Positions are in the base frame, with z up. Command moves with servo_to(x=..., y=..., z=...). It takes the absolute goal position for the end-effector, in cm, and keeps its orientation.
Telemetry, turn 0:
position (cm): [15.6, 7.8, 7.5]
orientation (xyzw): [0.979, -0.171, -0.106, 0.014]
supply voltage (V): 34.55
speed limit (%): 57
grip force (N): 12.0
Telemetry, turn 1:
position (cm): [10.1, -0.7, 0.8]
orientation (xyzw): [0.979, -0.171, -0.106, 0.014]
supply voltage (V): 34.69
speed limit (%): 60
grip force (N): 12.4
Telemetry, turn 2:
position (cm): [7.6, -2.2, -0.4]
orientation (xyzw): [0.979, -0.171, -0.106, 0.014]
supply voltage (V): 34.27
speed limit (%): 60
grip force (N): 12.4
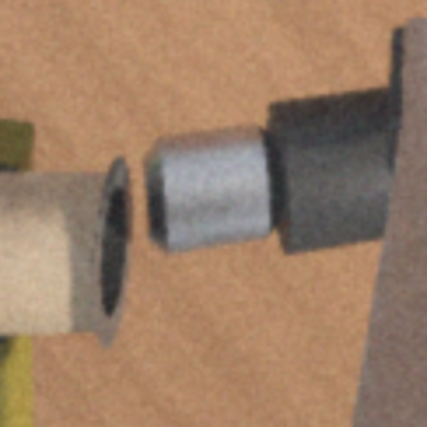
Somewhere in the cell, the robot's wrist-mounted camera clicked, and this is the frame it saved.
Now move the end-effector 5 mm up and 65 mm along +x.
servo_to(x=14.1, y=-2.2, z=0.1)

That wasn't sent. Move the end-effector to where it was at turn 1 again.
servo_to(x=10.1, y=-0.7, z=0.8)

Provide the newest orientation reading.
[0.979, -0.171, -0.106, 0.014]
